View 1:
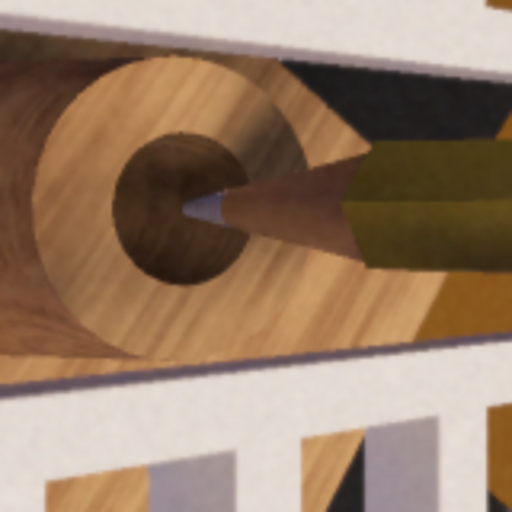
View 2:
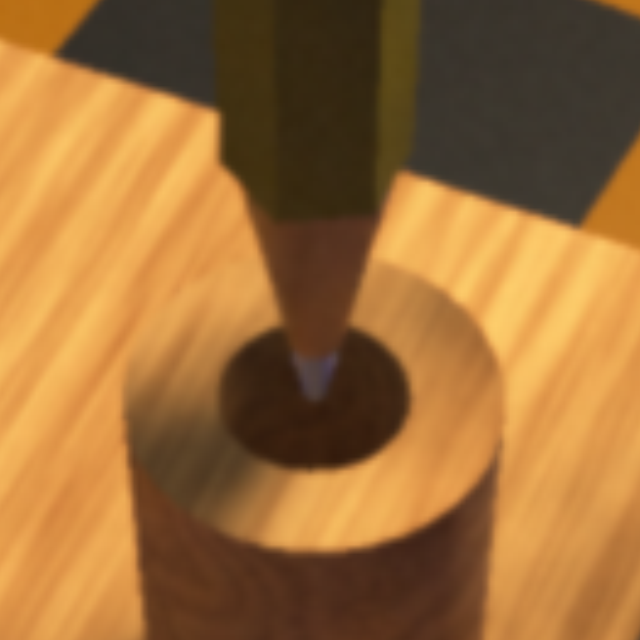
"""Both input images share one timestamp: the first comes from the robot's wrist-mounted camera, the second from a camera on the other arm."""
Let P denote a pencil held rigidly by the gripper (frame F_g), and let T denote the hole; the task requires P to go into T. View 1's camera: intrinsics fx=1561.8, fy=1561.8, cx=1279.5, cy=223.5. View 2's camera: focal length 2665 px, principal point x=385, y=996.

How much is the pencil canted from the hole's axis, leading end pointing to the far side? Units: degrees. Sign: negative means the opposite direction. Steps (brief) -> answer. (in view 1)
Leading end at x=188, y=208
20 mm back along its center line: x=401, y=208
If it were straight, that would be at x=401, y=208
The difference has a component of 0.3 px to the near side
At about 10.58 px/mm, that's 0.3 / 10.58 = 0.0 mm
Its rear end leans asin(0.0 / 20) = 0° that way
Final answer: 0
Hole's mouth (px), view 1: x=186, y=209
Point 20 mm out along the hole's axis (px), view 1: x=400, y=209
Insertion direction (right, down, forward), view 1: [-0.97, 0.00, 0.25]
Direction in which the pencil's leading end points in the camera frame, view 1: [-0.97, 0.00, 0.25]
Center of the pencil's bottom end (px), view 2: x=314, y=393
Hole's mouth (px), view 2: x=314, y=395
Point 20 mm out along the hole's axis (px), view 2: x=314, y=154
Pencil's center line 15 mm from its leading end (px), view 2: x=315, y=218
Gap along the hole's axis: 0.2 mm
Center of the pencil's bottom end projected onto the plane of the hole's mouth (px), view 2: x=314, y=395
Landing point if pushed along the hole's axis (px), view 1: x=186, y=208
